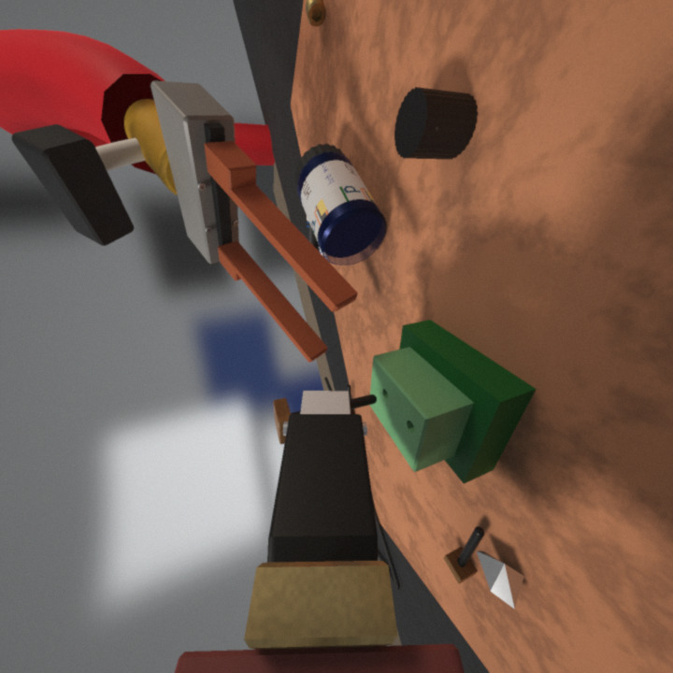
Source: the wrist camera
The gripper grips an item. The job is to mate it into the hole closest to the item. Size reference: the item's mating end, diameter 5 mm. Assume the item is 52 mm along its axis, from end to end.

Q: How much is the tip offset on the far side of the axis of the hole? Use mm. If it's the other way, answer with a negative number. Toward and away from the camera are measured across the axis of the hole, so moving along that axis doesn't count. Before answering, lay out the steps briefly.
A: Tip at x=376, y=398, hole at x=385, y=394
Gap along the axis ≈ 6.6 mm
Pushed straight in, it lands at x=387, y=394
Its miss has a component of 1.5 px towards the camera
Scale that way ≈ 0.79 px/mm
Offset = 1.5 / 0.79 = 1.9 mm
Answer: -1.9
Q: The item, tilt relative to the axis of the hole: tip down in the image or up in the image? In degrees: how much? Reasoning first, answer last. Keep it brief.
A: Tip at x=376, y=398
50 mm back along its center line: x=279, y=421
If it were straight, that would be at x=280, y=426
The difference has a component of 5.3 px up in the image
At about 2.26 px/mm, that's 5.3 / 2.26 = 2.3 mm
Its tail end leans asin(2.3 / 50) = 3° that way, so its tip points down in the image
Answer: Down, 3 degrees
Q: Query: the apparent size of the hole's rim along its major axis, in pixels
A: 11 px
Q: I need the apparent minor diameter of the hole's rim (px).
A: 4 px
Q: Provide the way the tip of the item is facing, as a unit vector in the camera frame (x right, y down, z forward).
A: [0.93, -0.13, 0.34]
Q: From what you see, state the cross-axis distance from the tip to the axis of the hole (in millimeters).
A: 2.0 mm
